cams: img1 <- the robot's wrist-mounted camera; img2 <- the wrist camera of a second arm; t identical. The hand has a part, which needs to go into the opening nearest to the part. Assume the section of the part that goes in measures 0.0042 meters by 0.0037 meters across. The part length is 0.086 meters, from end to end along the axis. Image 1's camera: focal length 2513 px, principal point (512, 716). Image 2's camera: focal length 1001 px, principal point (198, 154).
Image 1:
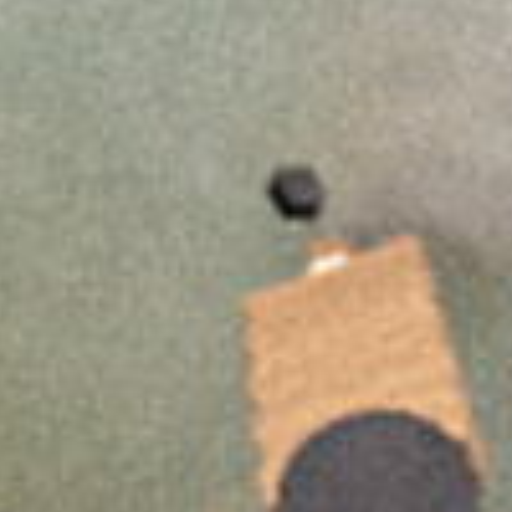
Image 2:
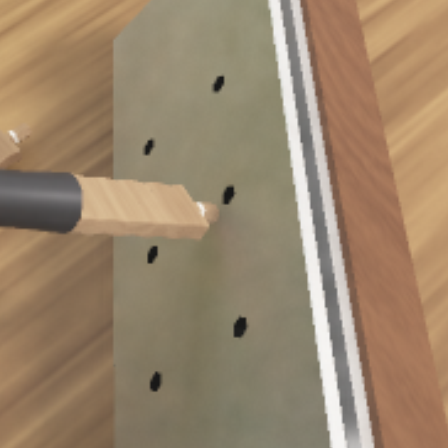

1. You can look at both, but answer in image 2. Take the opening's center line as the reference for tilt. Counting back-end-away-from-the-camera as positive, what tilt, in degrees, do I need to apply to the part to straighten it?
13 degrees
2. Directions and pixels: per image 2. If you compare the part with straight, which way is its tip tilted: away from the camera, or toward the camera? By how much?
Away from the camera, 13 degrees
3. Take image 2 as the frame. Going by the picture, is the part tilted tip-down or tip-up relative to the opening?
tip-up
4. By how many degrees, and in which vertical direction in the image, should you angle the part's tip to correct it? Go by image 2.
12° down
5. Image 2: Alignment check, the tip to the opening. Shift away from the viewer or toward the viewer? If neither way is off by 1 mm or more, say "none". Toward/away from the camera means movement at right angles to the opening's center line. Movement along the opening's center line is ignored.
toward
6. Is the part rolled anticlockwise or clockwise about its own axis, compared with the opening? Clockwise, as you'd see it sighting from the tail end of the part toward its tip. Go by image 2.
anticlockwise
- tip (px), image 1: (332, 262)
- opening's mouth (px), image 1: (296, 193)
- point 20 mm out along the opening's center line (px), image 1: (216, 307)
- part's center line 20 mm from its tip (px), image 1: (353, 375)
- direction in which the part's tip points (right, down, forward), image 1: [-0.13, -0.51, 0.85]
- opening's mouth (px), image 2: (228, 194)
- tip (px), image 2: (213, 213)
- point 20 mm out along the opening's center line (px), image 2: (149, 163)
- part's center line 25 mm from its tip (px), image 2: (120, 206)
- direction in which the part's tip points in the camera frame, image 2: [0.73, 0.09, 0.68]
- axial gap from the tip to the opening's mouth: 1 mm
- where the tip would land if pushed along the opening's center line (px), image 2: (215, 214)
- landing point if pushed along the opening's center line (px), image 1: (334, 258)
